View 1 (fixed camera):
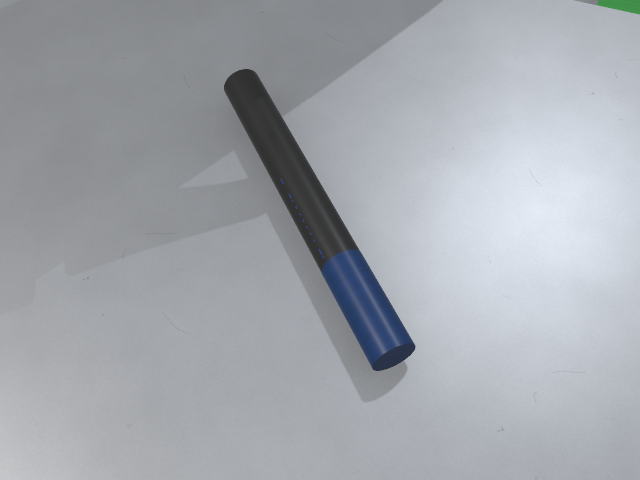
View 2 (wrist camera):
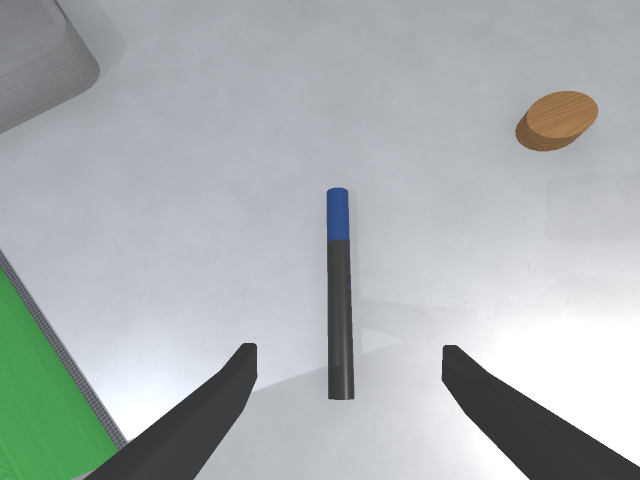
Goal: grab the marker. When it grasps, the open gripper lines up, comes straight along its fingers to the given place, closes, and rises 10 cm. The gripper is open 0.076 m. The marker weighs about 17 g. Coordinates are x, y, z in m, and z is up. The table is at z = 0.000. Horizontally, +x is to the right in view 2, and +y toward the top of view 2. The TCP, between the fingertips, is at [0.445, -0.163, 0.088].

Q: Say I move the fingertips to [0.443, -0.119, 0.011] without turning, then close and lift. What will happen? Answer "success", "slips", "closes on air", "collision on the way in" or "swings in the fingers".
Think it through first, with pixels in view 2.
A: Open fingertips: [279, 294] and [395, 295]
Their height above the table: 0.011 m
Way in: clear.
The fingers overlap it by 0.009 m from their tips.
Width at the pads: 0.015 m
Once gripped, the pads press on it about 5° from head-on.
Weight: about 17 g
Center of mass: [339, 284]
The pads can hold that.
Answer: success
